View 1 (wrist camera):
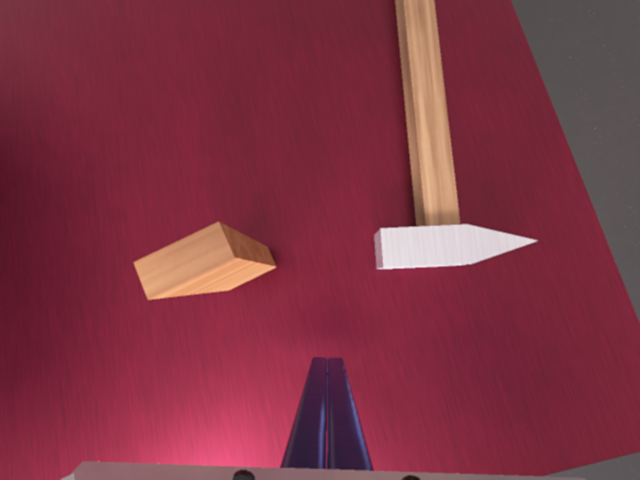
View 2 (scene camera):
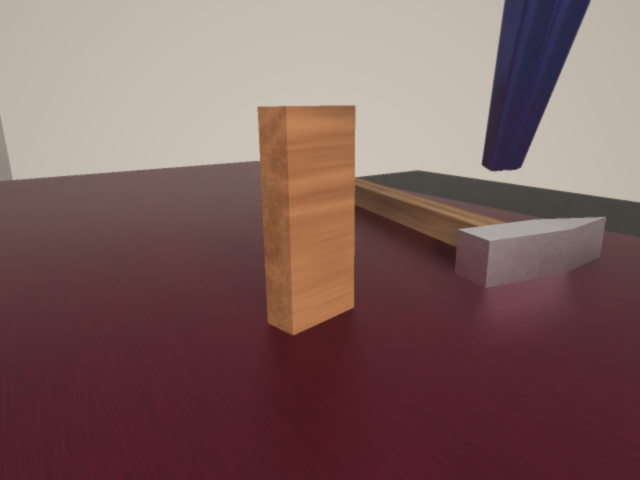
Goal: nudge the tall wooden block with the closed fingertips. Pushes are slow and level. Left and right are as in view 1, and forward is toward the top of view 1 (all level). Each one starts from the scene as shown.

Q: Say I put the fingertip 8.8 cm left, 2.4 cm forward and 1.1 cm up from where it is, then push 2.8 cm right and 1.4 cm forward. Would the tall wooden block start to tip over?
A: Yes

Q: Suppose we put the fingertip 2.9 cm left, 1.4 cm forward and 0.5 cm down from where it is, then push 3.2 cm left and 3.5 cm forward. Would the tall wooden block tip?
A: Yes

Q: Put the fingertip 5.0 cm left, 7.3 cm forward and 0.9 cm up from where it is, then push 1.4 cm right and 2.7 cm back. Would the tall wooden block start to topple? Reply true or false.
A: true

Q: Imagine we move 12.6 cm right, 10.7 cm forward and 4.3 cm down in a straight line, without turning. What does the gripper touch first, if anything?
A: Nothing

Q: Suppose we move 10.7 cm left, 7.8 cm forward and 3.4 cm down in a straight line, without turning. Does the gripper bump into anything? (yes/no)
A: yes

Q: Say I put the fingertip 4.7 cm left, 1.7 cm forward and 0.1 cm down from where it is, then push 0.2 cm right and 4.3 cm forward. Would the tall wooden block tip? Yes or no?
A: Yes
